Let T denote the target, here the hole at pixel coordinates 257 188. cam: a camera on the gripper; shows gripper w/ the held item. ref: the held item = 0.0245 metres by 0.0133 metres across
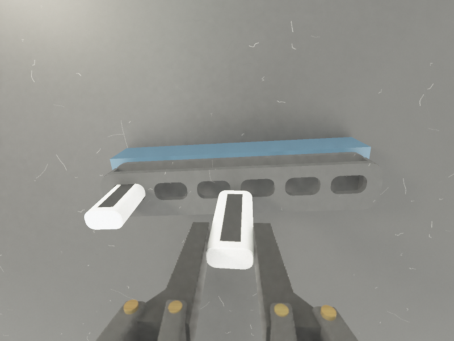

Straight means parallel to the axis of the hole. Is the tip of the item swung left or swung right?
It's swung right.
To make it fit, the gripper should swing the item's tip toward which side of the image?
Left
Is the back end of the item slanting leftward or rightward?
It slants leftward.
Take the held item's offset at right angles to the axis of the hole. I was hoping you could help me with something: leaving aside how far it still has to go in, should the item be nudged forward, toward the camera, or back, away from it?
forward
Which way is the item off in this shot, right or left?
It's off to the left.
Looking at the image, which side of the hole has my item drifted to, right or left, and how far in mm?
Left, 17.5 mm
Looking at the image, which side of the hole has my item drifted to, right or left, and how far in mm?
Left, 17.5 mm
